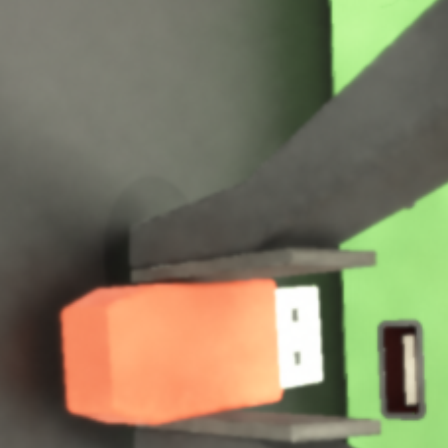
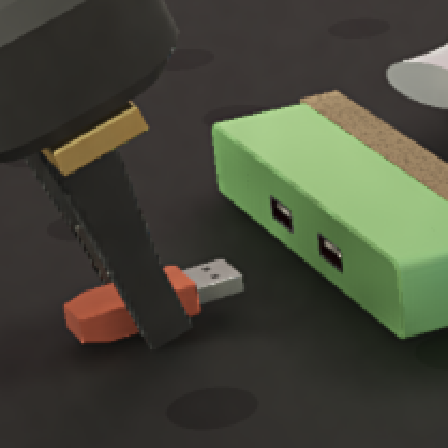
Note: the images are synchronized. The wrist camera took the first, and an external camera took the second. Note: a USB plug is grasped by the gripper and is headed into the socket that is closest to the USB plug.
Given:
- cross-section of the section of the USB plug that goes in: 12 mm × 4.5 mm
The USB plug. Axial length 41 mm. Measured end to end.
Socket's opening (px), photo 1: [401, 369]
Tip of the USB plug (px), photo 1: [304, 334]
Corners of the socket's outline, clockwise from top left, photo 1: [382, 326], [416, 325], [420, 414], [386, 413]
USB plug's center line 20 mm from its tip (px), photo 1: [211, 345]
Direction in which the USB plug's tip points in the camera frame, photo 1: [0.72, -0.07, 0.69]
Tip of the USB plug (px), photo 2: [233, 274]
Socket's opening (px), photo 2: [330, 252]
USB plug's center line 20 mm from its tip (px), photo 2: [156, 298]
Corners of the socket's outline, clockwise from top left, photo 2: [318, 235], [340, 251], [341, 270], [320, 253]
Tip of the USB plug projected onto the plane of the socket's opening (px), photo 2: [320, 251]
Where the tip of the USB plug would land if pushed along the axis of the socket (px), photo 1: [386, 327]
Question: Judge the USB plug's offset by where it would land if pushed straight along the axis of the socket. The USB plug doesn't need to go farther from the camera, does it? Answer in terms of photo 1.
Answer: No, it doesn't.
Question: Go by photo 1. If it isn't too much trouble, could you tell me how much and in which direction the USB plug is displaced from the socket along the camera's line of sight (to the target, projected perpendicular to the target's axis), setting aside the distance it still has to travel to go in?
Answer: 1.4 mm away from the camera
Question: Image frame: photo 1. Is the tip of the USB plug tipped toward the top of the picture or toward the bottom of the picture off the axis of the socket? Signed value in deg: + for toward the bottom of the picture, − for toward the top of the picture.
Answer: -1
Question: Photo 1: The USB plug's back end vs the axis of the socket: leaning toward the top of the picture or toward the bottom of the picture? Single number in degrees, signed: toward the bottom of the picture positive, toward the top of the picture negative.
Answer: 1
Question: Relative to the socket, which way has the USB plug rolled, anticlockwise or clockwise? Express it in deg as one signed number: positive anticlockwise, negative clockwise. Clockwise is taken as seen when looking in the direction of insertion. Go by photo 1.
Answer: 0
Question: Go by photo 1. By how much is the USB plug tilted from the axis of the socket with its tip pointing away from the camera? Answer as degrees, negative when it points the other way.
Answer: -2
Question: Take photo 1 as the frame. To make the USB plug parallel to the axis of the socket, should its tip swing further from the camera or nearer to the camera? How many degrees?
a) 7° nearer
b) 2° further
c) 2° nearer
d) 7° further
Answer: b
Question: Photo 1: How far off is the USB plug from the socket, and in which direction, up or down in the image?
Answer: 6.2 mm up
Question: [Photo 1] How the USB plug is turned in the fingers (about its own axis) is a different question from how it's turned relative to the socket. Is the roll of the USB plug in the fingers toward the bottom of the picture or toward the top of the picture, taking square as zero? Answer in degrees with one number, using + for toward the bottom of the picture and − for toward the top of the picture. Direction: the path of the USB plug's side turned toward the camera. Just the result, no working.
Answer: 0
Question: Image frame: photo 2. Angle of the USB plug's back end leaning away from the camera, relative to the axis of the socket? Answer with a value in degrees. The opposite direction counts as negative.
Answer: 0
